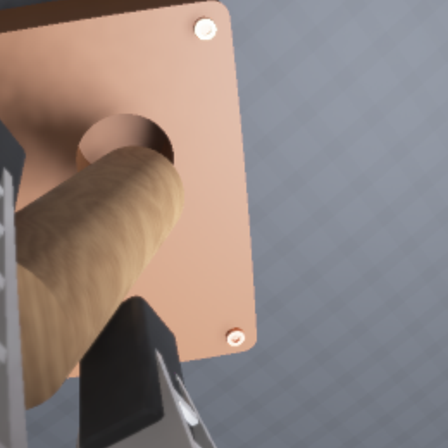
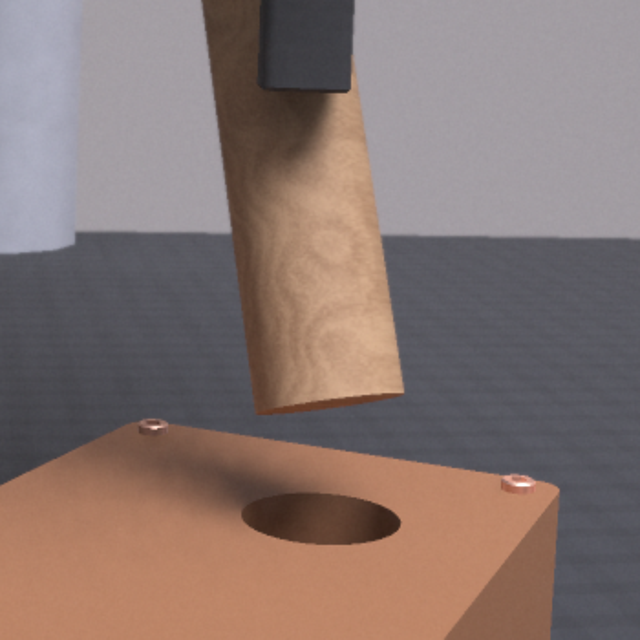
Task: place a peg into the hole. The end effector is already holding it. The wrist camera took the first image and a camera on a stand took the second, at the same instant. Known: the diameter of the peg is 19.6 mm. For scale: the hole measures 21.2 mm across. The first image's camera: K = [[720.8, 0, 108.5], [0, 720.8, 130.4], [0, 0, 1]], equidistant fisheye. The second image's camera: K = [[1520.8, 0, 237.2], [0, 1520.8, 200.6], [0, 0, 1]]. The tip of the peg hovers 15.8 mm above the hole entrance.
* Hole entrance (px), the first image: [125, 160]
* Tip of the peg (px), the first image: [135, 195]
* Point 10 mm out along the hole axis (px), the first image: [127, 178]
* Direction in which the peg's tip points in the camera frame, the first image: [0.27, -0.15, 0.95]
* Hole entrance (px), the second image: [320, 517]
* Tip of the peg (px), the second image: [329, 404]
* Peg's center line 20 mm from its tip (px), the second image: [308, 253]
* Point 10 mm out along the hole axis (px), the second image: [324, 444]
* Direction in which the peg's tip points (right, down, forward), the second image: [0.13, 0.97, -0.20]
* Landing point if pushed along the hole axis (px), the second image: [324, 521]
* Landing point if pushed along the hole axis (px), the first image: [130, 164]

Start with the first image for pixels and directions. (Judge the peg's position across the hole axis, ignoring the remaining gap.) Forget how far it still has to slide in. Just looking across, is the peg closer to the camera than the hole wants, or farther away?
farther away

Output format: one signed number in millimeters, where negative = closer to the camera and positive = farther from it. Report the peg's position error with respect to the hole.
1

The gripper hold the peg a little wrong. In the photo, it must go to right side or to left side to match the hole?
Left side

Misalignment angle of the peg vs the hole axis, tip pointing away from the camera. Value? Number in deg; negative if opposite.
+13

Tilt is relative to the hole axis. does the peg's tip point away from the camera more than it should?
yes

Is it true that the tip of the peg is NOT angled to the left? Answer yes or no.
yes

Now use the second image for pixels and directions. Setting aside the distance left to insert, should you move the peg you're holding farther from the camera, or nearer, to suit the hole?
Farther
